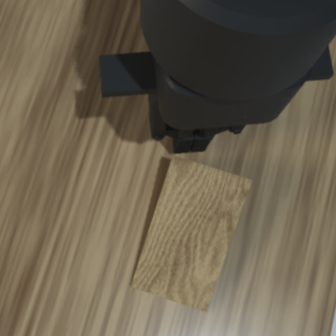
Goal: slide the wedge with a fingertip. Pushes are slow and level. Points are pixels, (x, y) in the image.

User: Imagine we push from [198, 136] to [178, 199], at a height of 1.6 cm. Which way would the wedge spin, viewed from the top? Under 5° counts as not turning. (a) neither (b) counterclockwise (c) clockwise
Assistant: b

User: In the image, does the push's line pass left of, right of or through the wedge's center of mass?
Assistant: Left of it

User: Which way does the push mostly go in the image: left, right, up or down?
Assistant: down
